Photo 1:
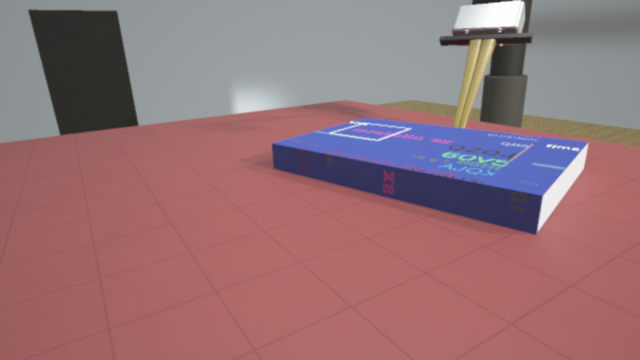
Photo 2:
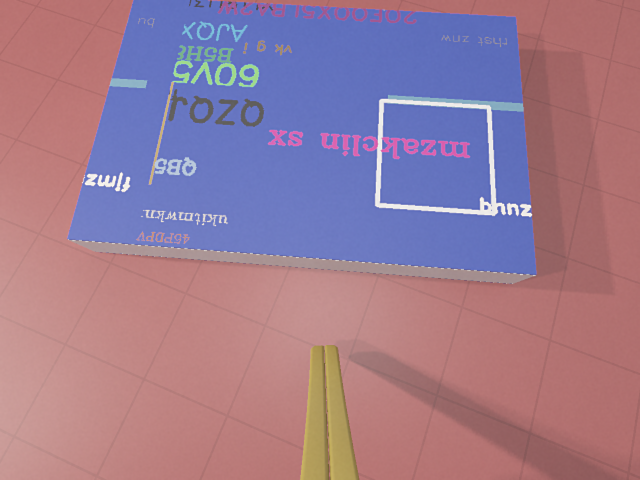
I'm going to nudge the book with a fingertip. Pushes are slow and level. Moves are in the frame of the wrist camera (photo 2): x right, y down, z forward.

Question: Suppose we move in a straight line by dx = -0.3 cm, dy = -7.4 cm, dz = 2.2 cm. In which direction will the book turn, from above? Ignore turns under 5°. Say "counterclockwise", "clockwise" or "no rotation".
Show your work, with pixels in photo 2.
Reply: The push goes from (324, 348) to (318, 186).
In photo 2, it goes mostly up.
The center of mass is at (311, 131).
The push's line passes through the center of mass.
Pushing up, through the center of mass, slides it with almost no turn.
Answer: no rotation

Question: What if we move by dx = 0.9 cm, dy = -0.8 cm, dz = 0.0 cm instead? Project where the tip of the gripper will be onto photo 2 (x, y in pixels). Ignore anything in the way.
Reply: (344, 329)

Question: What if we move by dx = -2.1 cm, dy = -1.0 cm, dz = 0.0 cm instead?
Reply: (276, 326)
